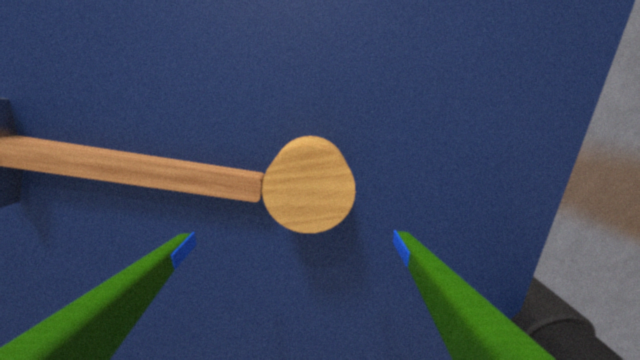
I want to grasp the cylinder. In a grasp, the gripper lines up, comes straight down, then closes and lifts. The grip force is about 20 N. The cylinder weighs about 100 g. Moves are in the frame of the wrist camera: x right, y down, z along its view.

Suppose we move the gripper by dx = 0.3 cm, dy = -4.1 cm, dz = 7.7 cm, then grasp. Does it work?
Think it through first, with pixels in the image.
Open fingertips: (251, 163) and (366, 162)
Their height above the table: 2.2 cm
Way in: clear.
The fingers overlap it by 2.9 cm from their tips.
Width at the pads: 6.1 cm
Once gripped, the pads press on it about 20° from head-on.
Weight: about 100 g
Center of mass: (309, 181), 1.4 cm horizontally from the middle of where it's gripped
The pads can hold that.
Answer: Yes

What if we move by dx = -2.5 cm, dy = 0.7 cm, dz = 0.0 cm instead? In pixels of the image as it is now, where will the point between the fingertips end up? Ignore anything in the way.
(242, 251)

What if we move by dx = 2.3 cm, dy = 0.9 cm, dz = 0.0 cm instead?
(343, 257)
